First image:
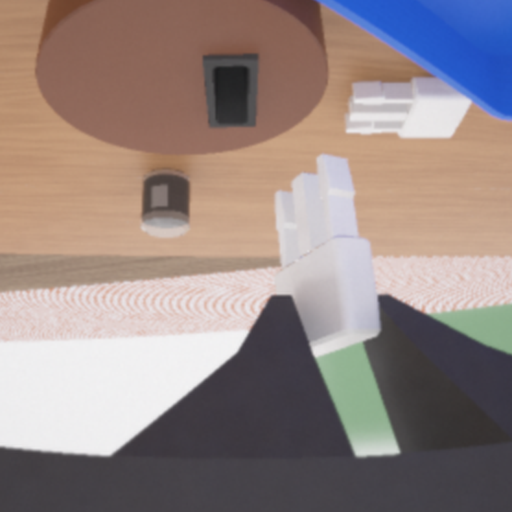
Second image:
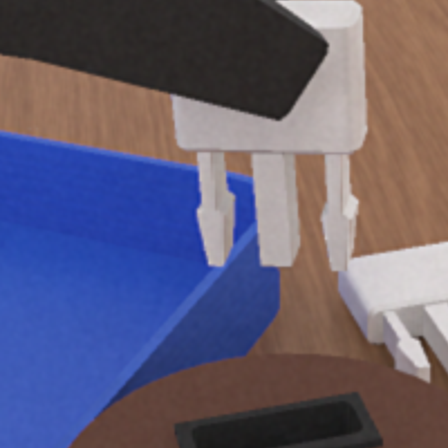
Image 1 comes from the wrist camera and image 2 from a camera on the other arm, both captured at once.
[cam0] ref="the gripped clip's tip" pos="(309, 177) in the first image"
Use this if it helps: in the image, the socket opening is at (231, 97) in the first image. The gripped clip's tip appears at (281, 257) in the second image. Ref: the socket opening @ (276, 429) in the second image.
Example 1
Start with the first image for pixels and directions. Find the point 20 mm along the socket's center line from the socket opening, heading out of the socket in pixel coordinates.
(233, 163)
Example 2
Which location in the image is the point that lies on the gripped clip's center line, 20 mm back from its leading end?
(317, 249)
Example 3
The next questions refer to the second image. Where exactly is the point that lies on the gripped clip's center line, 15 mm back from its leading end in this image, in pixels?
(275, 180)
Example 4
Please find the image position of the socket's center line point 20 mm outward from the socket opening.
(273, 331)
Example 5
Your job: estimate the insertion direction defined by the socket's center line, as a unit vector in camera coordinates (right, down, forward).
[0.05, 0.84, 0.54]
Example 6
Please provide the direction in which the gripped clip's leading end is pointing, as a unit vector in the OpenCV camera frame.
[0.09, 0.85, 0.51]
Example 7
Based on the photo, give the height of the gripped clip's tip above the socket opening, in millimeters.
21
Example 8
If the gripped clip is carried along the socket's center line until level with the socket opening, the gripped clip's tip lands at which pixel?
(283, 358)
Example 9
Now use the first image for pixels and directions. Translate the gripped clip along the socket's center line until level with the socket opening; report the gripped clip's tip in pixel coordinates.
(303, 108)
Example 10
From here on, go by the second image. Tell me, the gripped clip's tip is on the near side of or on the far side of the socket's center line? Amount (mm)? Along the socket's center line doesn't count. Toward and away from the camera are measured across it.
21 mm to the far side
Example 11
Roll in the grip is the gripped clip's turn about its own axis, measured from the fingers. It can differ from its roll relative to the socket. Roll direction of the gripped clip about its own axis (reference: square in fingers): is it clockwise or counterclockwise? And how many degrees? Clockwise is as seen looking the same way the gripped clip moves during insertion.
26° clockwise
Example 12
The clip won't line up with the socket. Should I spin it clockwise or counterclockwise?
Spin it 26° counterclockwise.
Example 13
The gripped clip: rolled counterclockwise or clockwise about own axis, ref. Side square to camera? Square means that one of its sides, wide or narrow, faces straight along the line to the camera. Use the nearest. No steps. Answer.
clockwise
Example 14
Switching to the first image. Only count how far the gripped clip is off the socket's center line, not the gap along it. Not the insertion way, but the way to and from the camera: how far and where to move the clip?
8 mm closer to the camera
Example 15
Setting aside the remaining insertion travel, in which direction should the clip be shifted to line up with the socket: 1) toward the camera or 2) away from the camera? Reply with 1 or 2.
1
